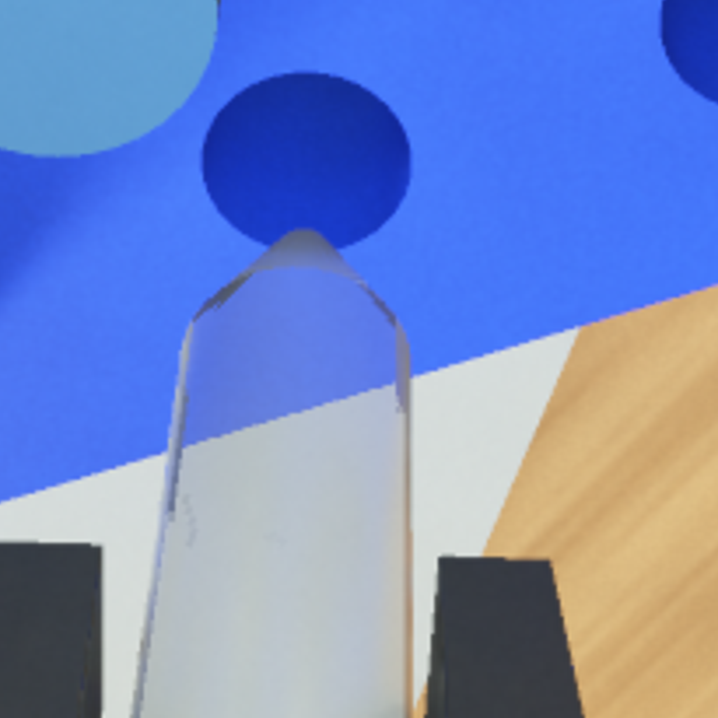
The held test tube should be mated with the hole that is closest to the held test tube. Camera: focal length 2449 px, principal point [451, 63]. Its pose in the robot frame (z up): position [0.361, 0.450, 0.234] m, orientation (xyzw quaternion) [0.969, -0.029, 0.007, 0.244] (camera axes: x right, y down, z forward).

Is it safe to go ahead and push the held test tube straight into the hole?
Yes. It's lined up and straight, so push it straight in.
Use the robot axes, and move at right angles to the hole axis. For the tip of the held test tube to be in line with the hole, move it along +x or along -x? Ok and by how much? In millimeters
0.1 mm -x
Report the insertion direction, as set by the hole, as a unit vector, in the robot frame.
[0.00, 0.00, -1.00]
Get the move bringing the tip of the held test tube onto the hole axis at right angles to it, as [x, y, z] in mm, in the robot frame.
[-0.1, -0.3, 0.0]
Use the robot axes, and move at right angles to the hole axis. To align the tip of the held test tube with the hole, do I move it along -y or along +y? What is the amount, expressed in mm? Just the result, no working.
0.3 mm -y
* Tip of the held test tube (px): [303, 251]
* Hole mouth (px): [306, 164]
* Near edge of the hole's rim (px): [311, 72]
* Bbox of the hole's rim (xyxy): [201, 72, 411, 253]
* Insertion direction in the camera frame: [-0.03, -0.47, 0.88]
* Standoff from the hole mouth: 13.7 mm
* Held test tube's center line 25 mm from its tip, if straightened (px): [294, 450]
